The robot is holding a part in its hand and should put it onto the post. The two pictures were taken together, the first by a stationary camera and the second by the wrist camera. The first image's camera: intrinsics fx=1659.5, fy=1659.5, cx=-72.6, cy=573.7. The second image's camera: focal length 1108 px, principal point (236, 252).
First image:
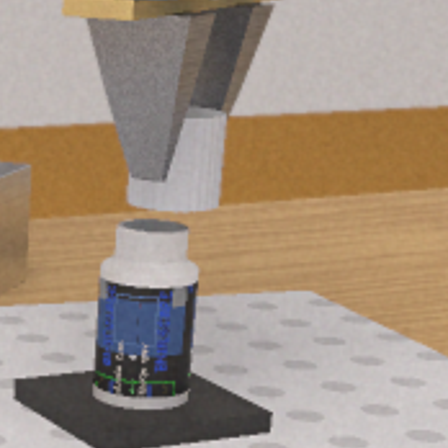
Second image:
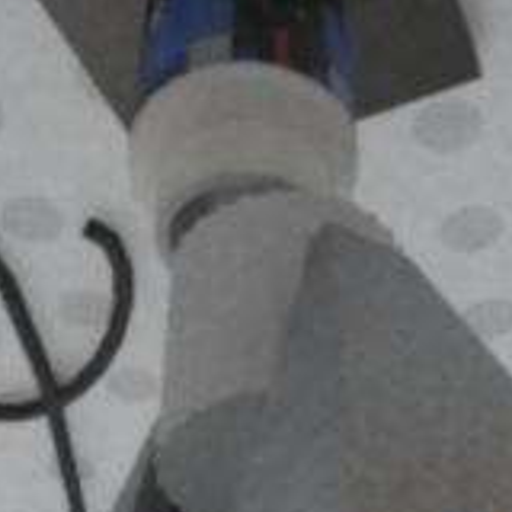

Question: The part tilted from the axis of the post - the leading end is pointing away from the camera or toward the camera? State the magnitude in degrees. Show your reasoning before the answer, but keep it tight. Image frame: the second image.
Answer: Leading end at (288, 277)
10 mm back along its center line: (290, 336)
If it were straight, that would be at (290, 336)
The difference has a component of 0.0 px toward the camera
At about 5.29 px/mm, that's 0.0 / 5.29 = 0.0 mm
Its rear end leans asin(0.0 / 10) = 0° that way
Answer: 0 degrees

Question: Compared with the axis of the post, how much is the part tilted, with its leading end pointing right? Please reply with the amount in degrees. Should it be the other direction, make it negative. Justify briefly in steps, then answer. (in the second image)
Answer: Leading end at (288, 277)
10 mm back along its center line: (290, 336)
If it were straight, that would be at (290, 336)
The difference has a component of 0.0 px left
At about 8.08 px/mm, that's 0.0 / 8.08 = 0.0 mm
Its rear end leans asin(0.0 / 10) = 0° that way
Answer: 0
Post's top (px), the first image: (152, 225)
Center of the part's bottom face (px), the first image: (172, 203)
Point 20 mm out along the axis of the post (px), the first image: (157, 166)
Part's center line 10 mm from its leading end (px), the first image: (175, 173)
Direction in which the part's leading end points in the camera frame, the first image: [-0.02, 0.92, 0.39]
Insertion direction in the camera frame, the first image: [-0.02, 0.92, 0.39]
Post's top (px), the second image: (241, 239)
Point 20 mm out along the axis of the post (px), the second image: (239, 352)
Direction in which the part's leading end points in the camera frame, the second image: [0.01, -0.71, 0.71]
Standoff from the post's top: 7.7 mm
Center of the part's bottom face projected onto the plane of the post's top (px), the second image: (287, 236)
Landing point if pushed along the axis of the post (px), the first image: (170, 225)
